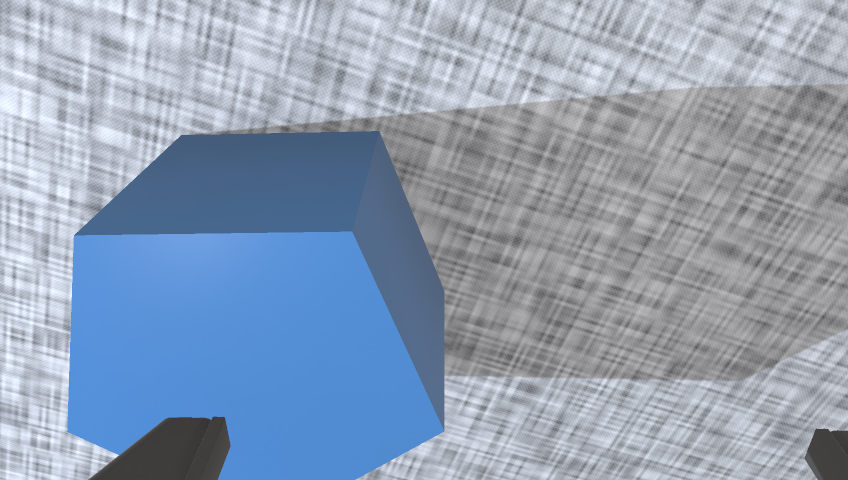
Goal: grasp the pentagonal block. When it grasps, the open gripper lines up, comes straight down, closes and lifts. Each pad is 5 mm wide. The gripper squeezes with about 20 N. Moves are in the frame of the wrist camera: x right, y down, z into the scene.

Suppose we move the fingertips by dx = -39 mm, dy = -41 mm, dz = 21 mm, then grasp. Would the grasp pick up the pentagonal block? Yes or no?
No
